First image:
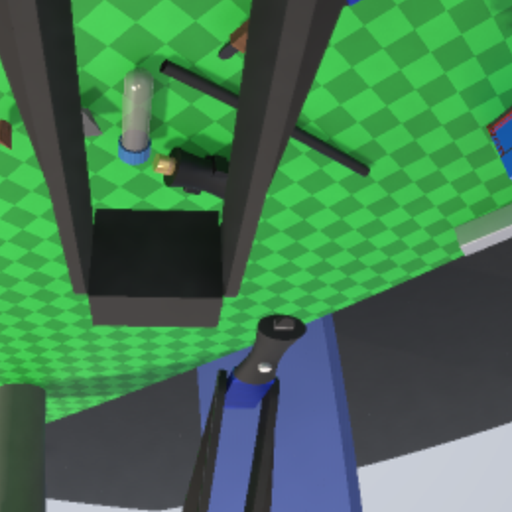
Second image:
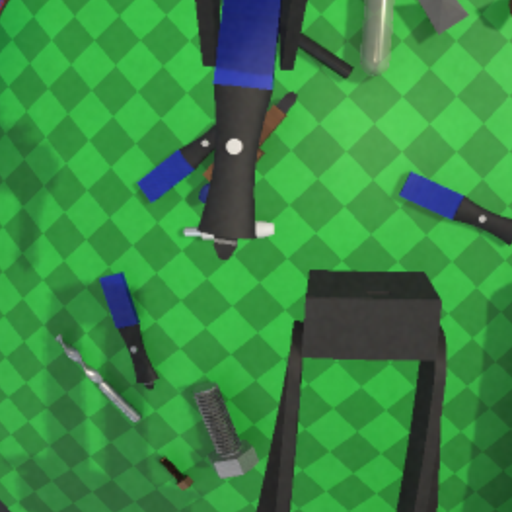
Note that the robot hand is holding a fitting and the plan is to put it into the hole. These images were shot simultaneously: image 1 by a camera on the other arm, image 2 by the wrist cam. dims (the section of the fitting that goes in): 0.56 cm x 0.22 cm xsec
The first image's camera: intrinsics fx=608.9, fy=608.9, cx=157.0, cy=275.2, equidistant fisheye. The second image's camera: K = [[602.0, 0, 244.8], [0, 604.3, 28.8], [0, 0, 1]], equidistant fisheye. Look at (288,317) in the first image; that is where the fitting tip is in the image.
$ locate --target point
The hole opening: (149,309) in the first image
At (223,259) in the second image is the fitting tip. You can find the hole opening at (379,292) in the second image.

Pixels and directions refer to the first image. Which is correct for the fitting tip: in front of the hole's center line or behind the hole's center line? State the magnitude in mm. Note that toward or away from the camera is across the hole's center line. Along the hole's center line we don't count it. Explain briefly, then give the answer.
The first image: tip at (288,317), hole at (149,309)
The second image: tip at (223,259), hole at (379,292)
Let g be the gap along the axis, d the offset away from the first image's camera, and s the offset to the right in the first image
s ≈ 37.5 mm
In the first image it looks 2.3 mm out along the axis: 0.48 g - 0.85 d + 0.21 s = 2.3
In the second image it looks 5.2 mm out along the axis: 0.96 g + 0.27 d - 0.09 s = 5.2
Solving: g = 6.1 mm, d = 10.0 mm
Answer: Behind, 10.0 mm
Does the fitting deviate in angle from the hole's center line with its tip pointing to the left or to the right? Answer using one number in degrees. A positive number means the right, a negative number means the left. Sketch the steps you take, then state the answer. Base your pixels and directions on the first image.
Tip at (288,317)
50 mm back along its center line: (250,380)
If it were straight, that would be at (259,383)
The difference has a component of 9.8 px to the left
At about 2.81 px/mm, that's 9.8 / 2.81 = 3.5 mm
Its back end leans asin(3.5 / 50) = 4° that way, so its tip points to the right
Answer: 4
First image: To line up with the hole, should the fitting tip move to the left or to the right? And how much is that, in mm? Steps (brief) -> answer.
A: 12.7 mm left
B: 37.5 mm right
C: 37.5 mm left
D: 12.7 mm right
Tip at (288,317), hole at (149,309)
Gap along the axis ≈ 6.2 mm
Pushed straight in, it lands at (292,306)
Its miss has a component of 139.8 px to the right
Scale that way ≈ 3.73 px/mm
Offset = 139.8 / 3.73 = 37.5 mm
Answer: C
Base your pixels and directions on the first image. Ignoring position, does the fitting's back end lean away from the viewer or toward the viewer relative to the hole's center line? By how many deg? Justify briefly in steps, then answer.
Tip at (288,317)
50 mm back along its center line: (250,380)
If it were straight, that would be at (259,383)
The difference has a component of 1.0 px away from the viewer
At about 2.6 px/mm, that's 1.0 / 2.6 = 0.4 mm
Its back end leans asin(0.4 / 50) = 0° that way
Answer: 0°
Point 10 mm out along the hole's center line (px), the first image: (149,326)
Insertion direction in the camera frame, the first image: [0.01, -0.53, -0.85]
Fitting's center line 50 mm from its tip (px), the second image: (246,60)
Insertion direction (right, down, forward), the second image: [-0.04, 0.99, -0.13]
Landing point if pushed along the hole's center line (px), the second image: (222,282)
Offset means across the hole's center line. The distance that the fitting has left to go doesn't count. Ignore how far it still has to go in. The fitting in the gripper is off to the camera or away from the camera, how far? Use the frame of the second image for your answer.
Away from the camera, 2.8 mm.
